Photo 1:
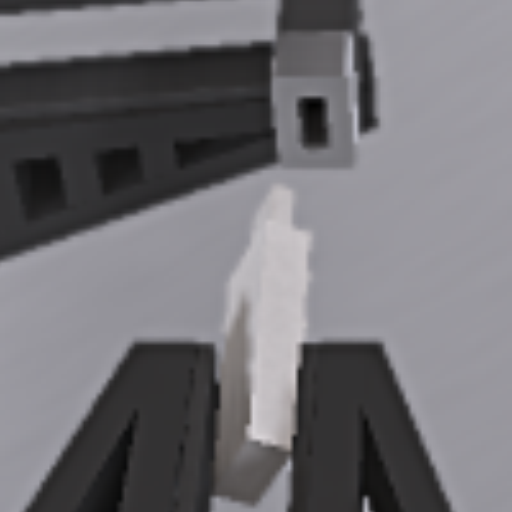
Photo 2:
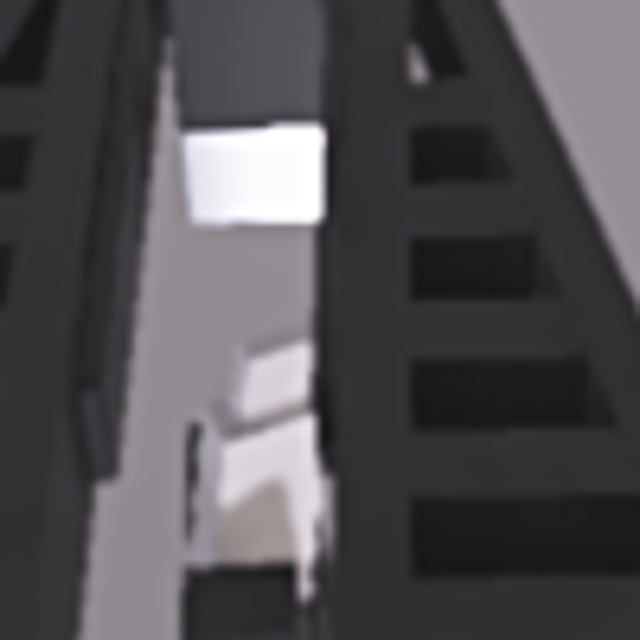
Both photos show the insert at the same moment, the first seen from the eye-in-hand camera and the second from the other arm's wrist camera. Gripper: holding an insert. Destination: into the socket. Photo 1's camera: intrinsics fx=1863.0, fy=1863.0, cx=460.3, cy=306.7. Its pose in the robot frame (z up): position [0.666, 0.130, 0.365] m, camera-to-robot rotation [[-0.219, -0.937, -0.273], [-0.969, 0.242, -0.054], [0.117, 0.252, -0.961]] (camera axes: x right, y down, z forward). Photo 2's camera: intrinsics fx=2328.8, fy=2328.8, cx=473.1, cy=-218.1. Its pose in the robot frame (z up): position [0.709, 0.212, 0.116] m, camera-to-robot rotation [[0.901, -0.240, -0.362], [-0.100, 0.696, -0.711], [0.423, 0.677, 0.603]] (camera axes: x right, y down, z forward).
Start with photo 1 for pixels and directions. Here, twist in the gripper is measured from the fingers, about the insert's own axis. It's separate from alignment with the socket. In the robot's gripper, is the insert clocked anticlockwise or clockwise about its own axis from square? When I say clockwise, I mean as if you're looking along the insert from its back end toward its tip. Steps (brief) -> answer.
Across its tip, its midline runs from (263, 201) to (284, 208)
Square in the fingers, that would run from (262, 204) to (284, 205)
So it's rolled about 26° clockwise
So: Clockwise
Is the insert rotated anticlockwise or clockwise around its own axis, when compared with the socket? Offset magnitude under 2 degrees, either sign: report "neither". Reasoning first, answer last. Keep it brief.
Across its tip, its midline runs from (263, 201) to (284, 208)
Matched to the socket, that would run from (262, 205) to (284, 204)
So it's rolled about 28° clockwise
So: Clockwise
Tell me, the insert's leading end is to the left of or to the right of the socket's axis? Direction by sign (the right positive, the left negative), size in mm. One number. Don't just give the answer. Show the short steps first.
Tip at (273, 204), socket at (313, 123)
Gap along the axis ≈ 11.2 mm
Pushed straight in, it lands at (281, 123)
Its miss has a component of 32.0 px to the left
Scale that way ≈ 12.15 px/mm
Offset = 32.0 / 12.15 = 2.6 mm
So: -2.6
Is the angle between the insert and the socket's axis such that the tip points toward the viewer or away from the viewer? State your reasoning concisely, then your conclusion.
If it were straight, the insert would be seen about 37° from end-on
It's seen about 45° from end-on
Its back end leans 45 - 37 = 8° away from the viewer, so its tip points toward the viewer
So: Toward
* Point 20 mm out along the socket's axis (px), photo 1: (302, 276)
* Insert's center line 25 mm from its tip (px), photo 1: (253, 459)
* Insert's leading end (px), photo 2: (275, 342)
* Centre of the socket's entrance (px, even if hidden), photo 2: (265, 180)
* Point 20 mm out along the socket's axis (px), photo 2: (282, 405)
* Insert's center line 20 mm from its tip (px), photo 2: (251, 551)
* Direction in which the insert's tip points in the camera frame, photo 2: [0.13, -0.83, -0.54]
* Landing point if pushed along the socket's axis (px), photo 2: (265, 211)
